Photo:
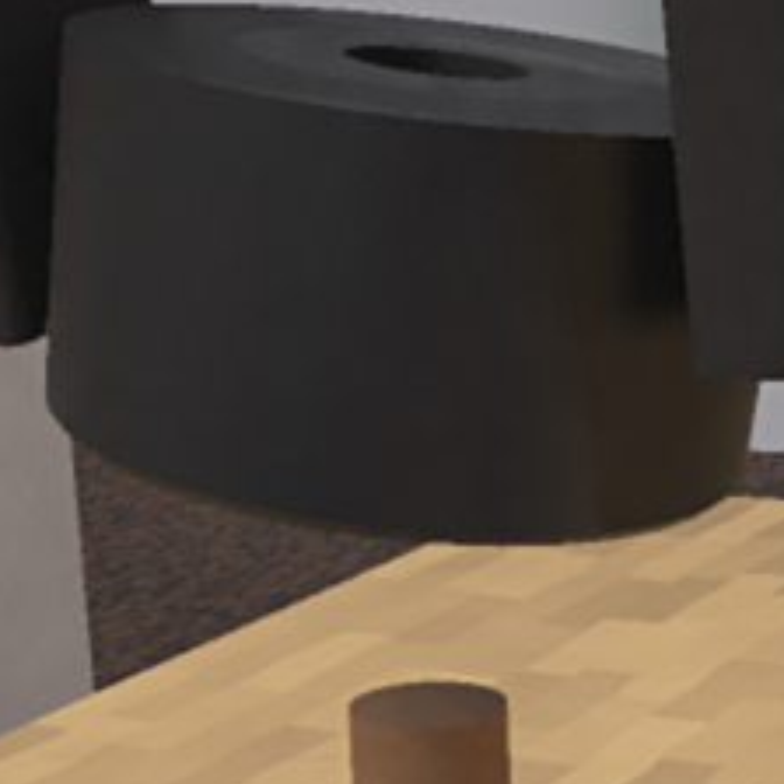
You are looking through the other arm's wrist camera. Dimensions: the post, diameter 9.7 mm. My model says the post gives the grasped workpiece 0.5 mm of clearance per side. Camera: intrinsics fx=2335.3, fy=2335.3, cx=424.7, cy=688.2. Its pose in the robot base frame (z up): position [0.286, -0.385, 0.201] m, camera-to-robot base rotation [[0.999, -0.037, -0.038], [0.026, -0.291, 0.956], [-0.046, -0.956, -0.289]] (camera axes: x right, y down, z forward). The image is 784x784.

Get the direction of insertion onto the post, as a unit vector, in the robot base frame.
[0.00, 0.00, -1.00]
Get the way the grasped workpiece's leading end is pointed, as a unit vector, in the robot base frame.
[-0.16, 0.09, -0.98]
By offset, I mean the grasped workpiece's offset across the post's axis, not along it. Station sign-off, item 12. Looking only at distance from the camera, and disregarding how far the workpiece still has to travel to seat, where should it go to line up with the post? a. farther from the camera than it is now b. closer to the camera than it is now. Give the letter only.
b
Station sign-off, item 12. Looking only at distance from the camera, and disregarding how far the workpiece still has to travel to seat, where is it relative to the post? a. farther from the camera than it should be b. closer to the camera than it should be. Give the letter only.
a
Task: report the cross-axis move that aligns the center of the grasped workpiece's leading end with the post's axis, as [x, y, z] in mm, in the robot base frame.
[1.1, -1.8, 0.0]
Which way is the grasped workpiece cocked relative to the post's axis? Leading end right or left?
left
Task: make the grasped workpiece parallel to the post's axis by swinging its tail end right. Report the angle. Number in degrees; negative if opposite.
-9
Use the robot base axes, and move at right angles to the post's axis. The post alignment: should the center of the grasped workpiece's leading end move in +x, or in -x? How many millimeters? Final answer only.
1.1 mm +x
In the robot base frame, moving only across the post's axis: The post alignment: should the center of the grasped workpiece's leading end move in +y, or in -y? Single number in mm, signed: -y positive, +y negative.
1.8
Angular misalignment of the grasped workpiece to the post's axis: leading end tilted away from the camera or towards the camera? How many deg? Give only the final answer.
6 degrees away
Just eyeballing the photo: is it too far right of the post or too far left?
It's too far left.
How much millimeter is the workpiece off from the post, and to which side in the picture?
1.1 mm to the left
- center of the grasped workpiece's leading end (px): (396, 431)
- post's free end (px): (427, 704)
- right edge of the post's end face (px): (507, 700)
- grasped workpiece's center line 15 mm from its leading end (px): (424, 177)
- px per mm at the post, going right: 16.6
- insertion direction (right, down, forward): [0.05, 0.96, 0.29]
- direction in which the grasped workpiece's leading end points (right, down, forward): [-0.11, 0.92, 0.38]
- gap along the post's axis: 16.4 mm
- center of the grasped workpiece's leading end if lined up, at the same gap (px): (414, 436)
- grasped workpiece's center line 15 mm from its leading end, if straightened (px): (383, 172)
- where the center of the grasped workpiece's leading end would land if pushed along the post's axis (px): (409, 696)
